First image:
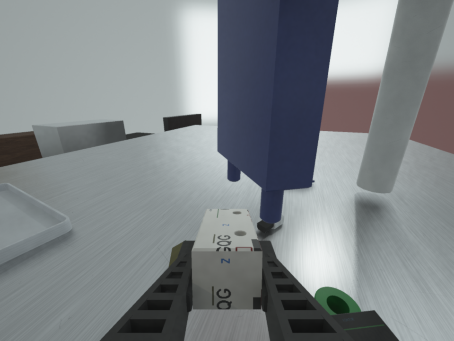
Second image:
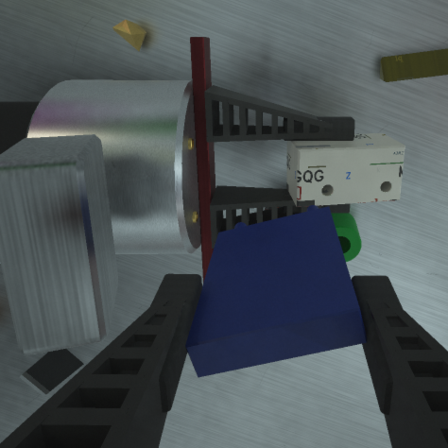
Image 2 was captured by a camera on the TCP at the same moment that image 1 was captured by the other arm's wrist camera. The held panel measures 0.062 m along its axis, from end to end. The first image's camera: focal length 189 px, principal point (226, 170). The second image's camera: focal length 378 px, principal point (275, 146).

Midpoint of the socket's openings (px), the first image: (238, 221)
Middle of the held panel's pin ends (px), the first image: (247, 195)
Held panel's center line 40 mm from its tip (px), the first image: (255, 41)
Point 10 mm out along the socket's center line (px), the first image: (238, 203)
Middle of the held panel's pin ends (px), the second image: (276, 218)
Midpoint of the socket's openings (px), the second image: (357, 188)
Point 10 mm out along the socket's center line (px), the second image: (365, 197)
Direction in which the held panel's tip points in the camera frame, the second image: [0.01, -0.28, 0.96]
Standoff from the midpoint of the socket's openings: 24 mm
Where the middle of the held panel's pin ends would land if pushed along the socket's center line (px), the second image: (267, 194)
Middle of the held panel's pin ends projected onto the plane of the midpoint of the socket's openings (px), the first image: (246, 271)

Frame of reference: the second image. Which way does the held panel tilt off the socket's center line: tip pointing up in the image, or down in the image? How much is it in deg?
Up, 1 degree

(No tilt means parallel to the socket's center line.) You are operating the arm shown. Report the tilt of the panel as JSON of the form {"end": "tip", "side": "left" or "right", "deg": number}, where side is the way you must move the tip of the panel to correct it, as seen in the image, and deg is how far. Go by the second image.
{"end": "tip", "side": "left", "deg": 10}

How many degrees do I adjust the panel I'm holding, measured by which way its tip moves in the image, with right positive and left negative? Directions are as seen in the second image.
-10°

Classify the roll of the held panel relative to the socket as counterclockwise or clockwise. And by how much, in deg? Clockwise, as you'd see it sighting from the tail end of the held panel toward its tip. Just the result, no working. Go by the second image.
Counterclockwise, 15 degrees

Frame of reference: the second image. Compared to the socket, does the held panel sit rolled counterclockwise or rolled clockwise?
Counterclockwise

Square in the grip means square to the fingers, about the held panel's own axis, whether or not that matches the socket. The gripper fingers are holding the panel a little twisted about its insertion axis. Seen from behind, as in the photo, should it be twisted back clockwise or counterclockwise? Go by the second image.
Clockwise

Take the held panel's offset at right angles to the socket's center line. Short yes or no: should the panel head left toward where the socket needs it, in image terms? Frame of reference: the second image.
No

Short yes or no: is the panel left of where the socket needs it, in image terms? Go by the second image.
Yes
